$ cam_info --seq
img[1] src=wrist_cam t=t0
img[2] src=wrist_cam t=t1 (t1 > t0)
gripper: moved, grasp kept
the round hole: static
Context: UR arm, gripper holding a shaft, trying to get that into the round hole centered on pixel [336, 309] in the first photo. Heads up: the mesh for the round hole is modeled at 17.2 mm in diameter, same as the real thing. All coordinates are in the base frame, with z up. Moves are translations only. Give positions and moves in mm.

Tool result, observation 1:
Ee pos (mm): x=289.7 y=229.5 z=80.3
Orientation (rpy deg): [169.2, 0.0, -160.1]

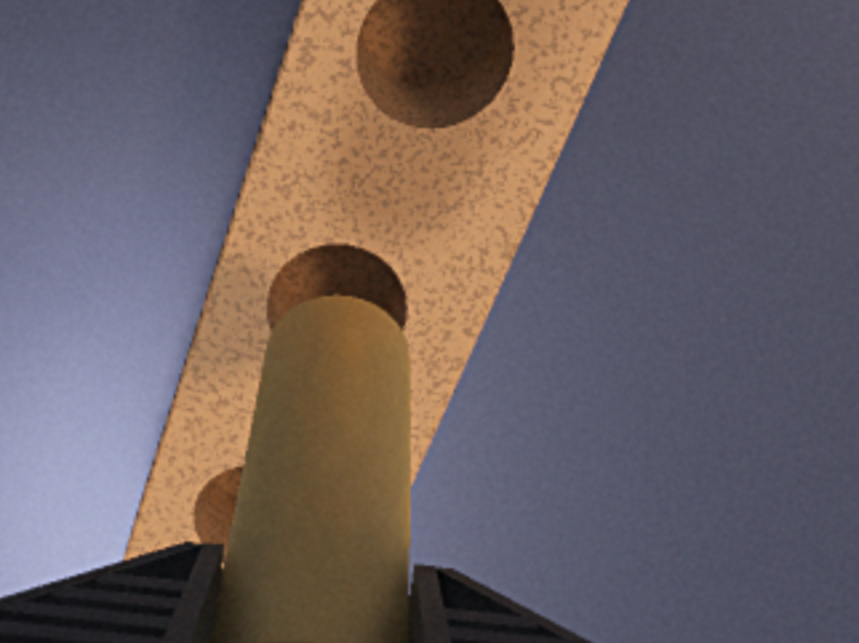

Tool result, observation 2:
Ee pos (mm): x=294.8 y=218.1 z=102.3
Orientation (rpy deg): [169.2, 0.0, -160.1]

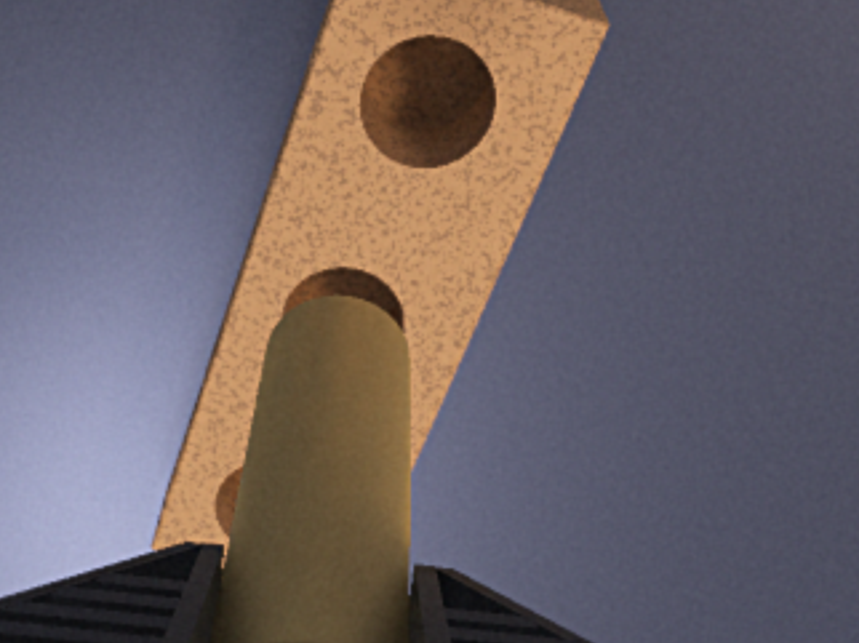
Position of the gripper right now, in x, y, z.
x=294.8 y=218.1 z=102.3
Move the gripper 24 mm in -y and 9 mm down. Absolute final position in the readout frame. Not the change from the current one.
x=294.8 y=194.1 z=93.3
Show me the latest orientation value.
[169.2, 0.0, -160.1]
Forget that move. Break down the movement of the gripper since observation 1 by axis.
x=5.1 y=-11.4 z=22.0
